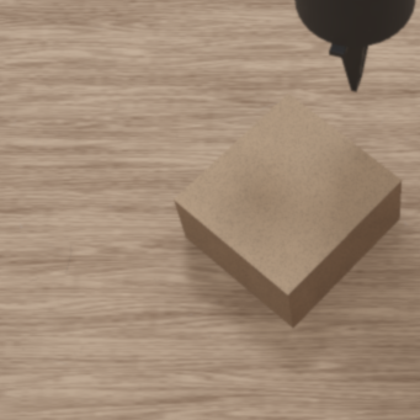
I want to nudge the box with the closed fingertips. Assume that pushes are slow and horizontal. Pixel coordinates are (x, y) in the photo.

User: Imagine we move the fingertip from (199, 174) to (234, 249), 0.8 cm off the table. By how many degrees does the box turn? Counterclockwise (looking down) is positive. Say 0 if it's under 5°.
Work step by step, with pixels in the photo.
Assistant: In the photo, it goes mostly down.
The center of mass is at (290, 209). Projected to the push's height, it's at (292, 223).
The push's line passes left of the center of mass.
Pushing down, left of the center of mass, turns it counterclockwise.
Answer: 31
